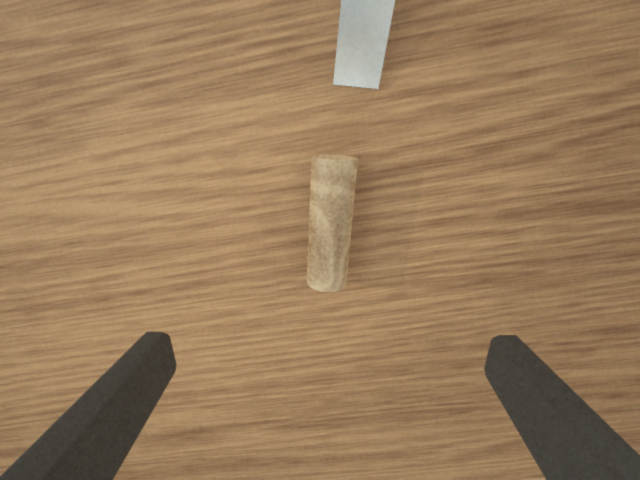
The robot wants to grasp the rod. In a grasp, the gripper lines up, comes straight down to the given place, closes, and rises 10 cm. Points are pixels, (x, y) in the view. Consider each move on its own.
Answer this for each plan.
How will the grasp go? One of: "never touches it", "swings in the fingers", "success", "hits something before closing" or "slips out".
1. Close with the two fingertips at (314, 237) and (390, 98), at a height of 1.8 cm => hits something before closing
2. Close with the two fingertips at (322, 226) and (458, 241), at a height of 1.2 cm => hits something before closing
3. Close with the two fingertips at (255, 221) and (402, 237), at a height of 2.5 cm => slips out
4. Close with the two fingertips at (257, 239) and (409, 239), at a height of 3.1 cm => never touches it
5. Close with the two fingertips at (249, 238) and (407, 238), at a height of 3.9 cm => never touches it
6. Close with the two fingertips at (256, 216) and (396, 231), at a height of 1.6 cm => success
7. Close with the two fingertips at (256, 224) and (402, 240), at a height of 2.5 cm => slips out
